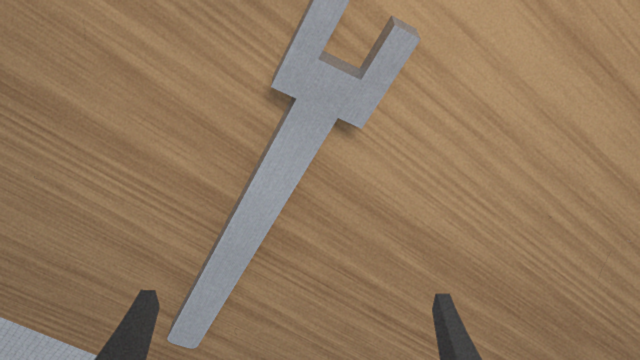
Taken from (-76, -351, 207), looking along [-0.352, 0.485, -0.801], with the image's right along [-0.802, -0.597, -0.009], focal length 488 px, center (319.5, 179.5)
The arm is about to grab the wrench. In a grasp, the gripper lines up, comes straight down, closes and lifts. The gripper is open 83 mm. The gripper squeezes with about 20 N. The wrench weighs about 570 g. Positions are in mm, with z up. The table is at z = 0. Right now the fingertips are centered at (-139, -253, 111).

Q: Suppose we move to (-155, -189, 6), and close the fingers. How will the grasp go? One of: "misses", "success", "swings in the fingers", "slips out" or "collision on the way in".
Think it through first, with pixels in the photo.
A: Open fingertips: (187, 218) and (338, 219)
Their height above the table: 6 mm
Way in: clear.
The fingers overlap it by 6 mm from their tips.
Width at the pads: 27 mm
Once gripped, the pads press on it about 25° from head-on.
Weight: about 570 g
Center of mass: (261, 200), 16 mm horizontally from the middle of where it's gripped
That's more twist than the pads can resist.
Answer: swings in the fingers
